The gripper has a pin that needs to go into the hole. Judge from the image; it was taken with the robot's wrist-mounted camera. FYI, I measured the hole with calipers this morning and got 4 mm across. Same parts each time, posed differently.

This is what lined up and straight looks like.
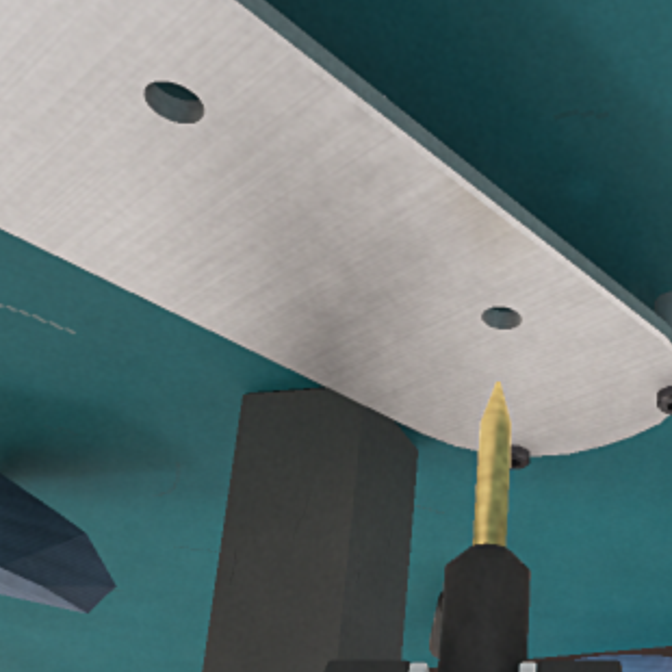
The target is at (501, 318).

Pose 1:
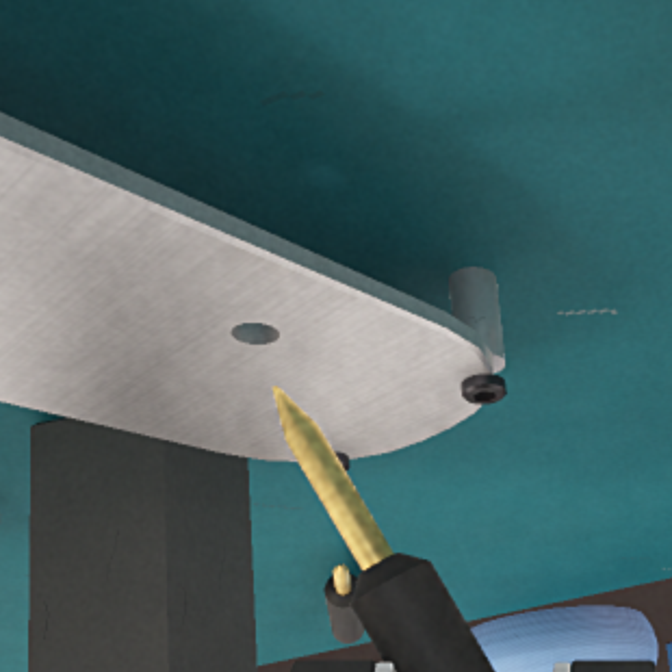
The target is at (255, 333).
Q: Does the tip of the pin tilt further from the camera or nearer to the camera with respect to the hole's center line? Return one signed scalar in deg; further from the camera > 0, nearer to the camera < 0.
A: -7
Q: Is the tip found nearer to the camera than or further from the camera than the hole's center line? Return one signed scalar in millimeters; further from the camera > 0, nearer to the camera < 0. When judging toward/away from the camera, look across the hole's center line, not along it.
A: -3

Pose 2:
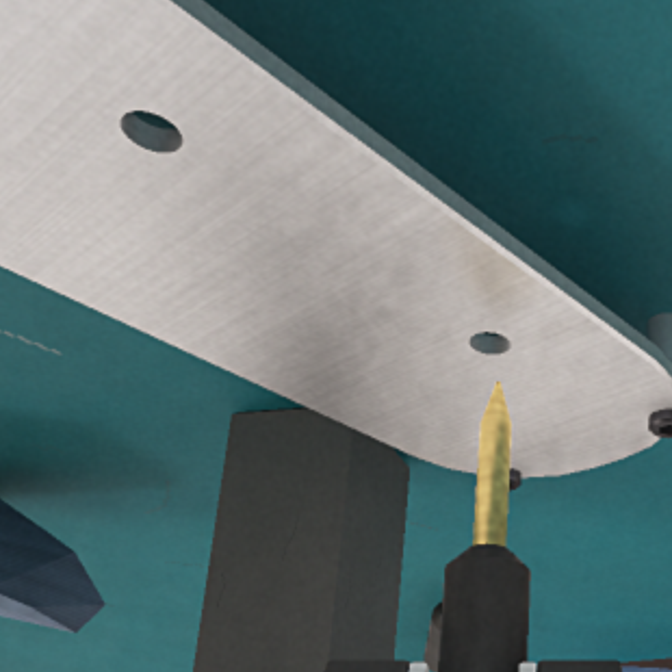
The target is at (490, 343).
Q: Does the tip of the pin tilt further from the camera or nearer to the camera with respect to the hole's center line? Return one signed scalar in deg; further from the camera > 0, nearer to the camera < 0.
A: 0
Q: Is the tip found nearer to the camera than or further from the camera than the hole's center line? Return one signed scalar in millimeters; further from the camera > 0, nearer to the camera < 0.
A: 0

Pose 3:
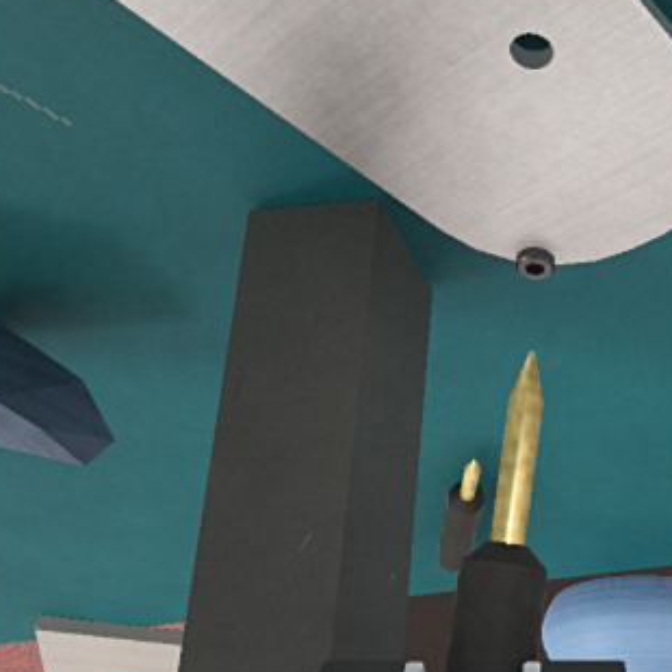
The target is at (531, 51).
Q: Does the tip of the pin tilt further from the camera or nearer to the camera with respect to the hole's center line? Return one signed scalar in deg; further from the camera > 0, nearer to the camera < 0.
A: -15
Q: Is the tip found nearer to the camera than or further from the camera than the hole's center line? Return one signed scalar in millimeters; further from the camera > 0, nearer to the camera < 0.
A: 6

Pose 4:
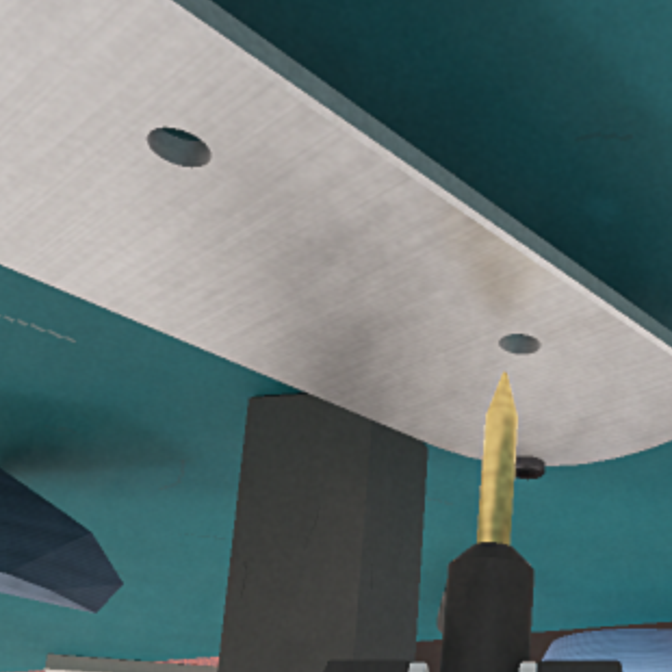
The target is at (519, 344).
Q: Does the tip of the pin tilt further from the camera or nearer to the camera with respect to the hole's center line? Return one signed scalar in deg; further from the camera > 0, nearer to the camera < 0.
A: 0
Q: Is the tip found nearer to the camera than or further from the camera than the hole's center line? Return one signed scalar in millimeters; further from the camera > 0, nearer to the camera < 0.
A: 0

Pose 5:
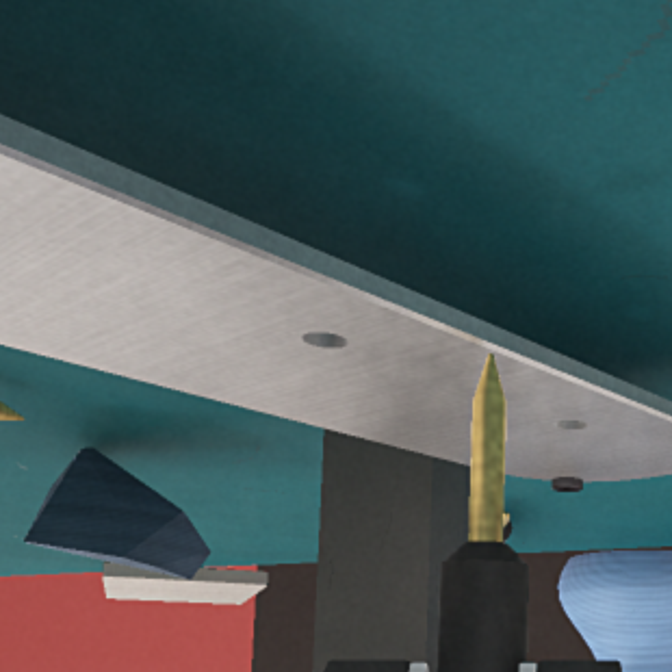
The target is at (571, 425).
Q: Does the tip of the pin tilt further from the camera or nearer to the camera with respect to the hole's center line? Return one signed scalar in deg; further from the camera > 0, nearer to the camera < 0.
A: 0
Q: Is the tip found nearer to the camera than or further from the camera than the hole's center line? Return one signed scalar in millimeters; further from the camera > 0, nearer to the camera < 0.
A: -25

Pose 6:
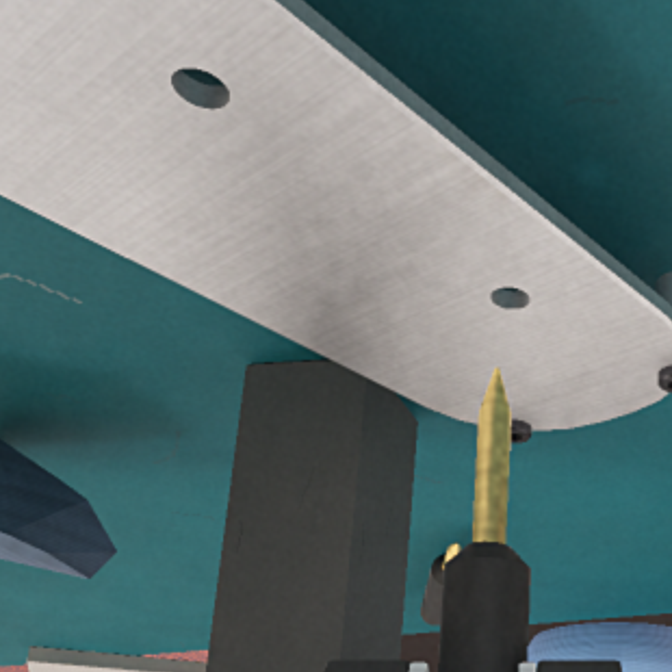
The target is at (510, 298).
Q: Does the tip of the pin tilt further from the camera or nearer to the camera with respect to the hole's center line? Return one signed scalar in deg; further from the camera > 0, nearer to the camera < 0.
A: -3
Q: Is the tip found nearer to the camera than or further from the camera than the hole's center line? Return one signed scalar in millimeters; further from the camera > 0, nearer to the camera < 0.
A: -5

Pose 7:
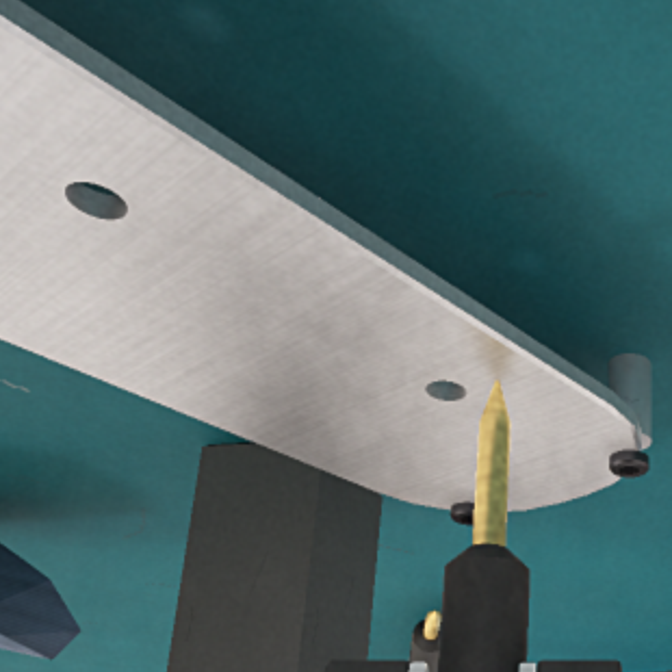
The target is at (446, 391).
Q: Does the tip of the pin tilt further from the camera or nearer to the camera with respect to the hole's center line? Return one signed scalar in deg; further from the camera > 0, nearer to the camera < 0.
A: 0
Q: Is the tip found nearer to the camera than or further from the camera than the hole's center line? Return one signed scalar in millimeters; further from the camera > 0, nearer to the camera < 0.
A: -3
